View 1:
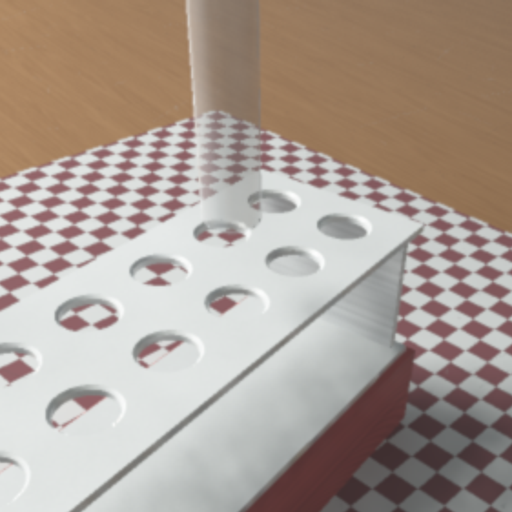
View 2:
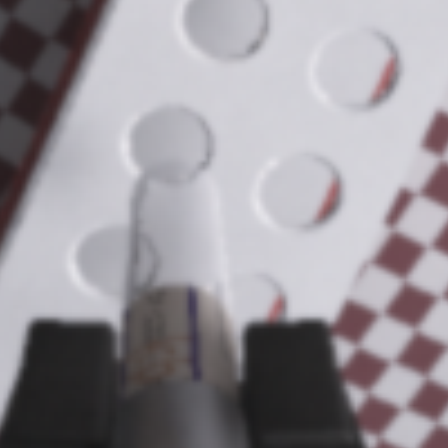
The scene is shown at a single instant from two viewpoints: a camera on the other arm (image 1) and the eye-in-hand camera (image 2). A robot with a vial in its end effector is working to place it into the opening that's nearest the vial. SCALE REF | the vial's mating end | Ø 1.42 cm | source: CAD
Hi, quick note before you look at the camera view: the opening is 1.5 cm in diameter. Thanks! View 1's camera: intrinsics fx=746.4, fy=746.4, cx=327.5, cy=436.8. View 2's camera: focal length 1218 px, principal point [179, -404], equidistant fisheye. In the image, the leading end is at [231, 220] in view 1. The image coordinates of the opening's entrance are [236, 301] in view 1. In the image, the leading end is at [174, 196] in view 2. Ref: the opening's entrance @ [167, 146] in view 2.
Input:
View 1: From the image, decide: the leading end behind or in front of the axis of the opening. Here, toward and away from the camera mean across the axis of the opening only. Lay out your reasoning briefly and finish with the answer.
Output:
View 1: leading end at [231, 220], opening at [236, 301]
View 2: leading end at [174, 196], opening at [167, 146]
Let g be the gap along the axis, d the offset away from view 1's camera, and s the offset to the right in view 1
s ≈ -0.5 mm
In view 1 it looks 19.2 mm out along the axis: 0.84 g + 0.55 d = 19.2
In view 2 it looks 8.6 mm out along the axis: 0.32 g + 0.91 d + 0.27 s = 8.6
Solving: g = 21.5 mm, d = 2.0 mm
=> Behind
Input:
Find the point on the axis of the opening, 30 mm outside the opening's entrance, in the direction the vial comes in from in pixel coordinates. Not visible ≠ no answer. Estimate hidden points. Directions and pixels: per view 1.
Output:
[232, 191]
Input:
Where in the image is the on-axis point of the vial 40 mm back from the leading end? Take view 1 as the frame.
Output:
[224, 38]
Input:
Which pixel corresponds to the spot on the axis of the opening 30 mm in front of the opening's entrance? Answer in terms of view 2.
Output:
[167, 204]
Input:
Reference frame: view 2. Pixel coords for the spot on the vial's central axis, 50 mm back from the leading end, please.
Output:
[177, 329]
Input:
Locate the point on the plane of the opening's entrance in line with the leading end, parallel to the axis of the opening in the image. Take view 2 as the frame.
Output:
[173, 156]
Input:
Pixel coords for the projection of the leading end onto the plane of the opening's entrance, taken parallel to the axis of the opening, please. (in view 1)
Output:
[234, 297]
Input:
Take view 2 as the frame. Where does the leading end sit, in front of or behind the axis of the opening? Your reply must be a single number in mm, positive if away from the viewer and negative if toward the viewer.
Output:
1.9
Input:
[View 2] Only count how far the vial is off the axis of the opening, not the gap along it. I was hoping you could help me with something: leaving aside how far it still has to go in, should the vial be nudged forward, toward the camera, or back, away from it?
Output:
forward
